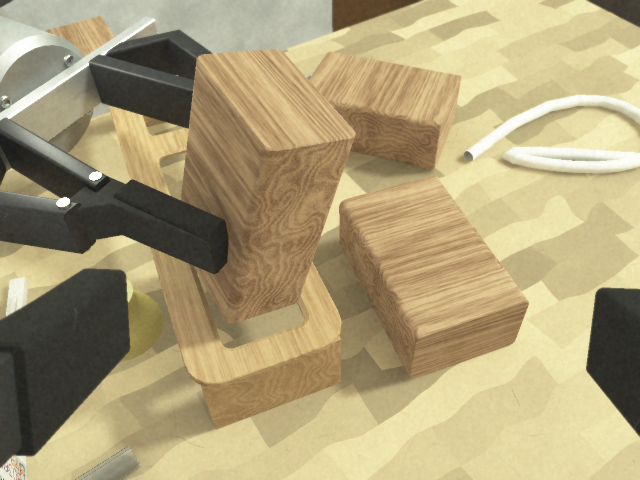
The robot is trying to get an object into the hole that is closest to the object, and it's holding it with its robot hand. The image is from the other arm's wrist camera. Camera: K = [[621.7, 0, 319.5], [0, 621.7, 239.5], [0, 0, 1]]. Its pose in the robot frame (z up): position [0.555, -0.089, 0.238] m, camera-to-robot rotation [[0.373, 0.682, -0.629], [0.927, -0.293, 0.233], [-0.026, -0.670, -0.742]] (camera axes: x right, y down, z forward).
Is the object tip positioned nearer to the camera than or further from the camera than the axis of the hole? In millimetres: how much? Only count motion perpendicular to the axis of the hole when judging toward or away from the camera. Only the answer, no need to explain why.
4 mm further
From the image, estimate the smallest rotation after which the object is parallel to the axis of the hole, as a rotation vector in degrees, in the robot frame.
[15, -2, 0]
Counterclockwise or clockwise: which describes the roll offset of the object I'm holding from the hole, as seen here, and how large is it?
Counterclockwise, 9°.
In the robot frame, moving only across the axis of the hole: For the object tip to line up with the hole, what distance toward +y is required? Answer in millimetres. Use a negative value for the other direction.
1
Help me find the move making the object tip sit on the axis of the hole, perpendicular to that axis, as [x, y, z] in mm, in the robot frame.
[4.7, 1.5, 0.0]
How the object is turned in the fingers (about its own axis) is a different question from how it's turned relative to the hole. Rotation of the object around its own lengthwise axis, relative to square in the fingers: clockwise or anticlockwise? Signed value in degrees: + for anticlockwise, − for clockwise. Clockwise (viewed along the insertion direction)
-29
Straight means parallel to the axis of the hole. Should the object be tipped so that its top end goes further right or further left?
left
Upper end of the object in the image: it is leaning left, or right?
right
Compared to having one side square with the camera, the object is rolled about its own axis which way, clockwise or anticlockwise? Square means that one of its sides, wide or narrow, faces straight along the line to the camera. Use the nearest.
anticlockwise
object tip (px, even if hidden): [236, 266]
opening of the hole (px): [245, 285]
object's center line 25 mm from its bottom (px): [246, 222]
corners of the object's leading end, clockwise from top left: [175, 232], [244, 216], [300, 301], [228, 325]
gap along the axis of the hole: 8 mm
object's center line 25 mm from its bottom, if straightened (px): [228, 223]
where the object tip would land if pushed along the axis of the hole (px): [239, 278]
